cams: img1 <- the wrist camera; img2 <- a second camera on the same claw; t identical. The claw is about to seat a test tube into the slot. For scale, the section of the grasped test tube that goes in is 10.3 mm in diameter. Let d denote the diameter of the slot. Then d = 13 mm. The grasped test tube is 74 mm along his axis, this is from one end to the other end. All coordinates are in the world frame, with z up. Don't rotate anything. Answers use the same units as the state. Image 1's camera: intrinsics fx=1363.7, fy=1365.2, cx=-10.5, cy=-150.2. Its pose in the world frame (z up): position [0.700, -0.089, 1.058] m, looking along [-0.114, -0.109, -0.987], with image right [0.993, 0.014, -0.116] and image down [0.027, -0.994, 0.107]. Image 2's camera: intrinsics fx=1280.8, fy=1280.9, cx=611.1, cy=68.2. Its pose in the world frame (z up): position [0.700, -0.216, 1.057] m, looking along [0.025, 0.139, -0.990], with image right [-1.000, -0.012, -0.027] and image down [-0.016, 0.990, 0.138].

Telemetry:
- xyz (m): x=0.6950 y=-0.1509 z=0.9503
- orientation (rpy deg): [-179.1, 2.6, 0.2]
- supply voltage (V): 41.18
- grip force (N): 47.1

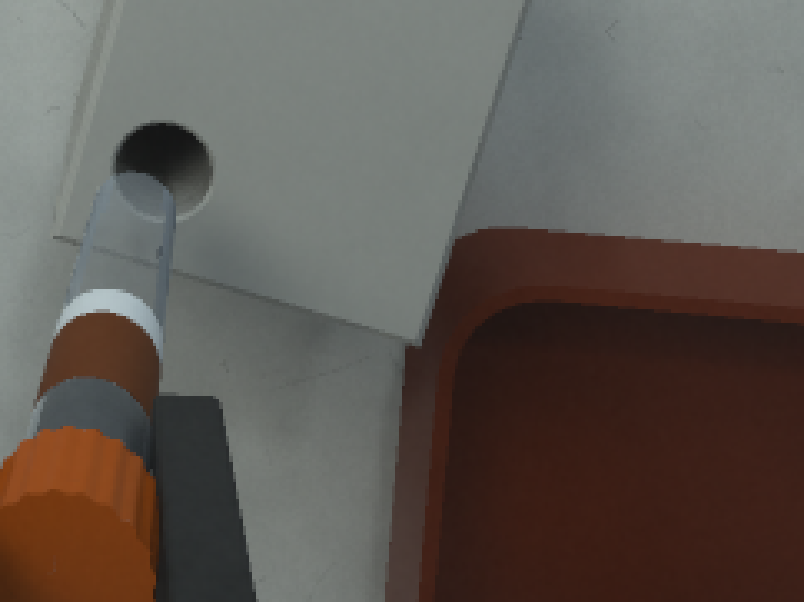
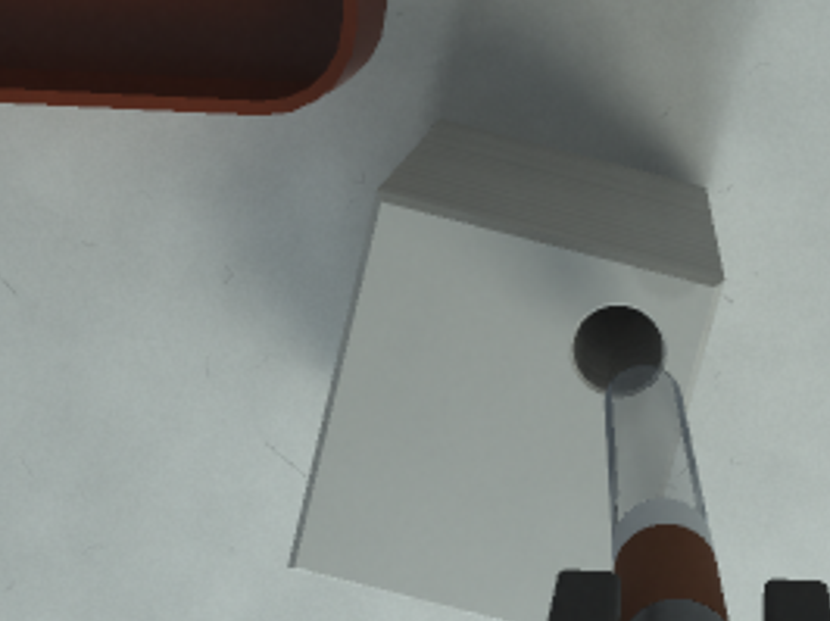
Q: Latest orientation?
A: [-179.1, 2.6, 0.2]

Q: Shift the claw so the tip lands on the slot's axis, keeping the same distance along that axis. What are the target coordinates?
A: x=0.6986 y=-0.1516 z=0.9503

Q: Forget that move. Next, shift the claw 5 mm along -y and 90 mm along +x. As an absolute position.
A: x=0.7850 y=-0.1559 z=0.9503
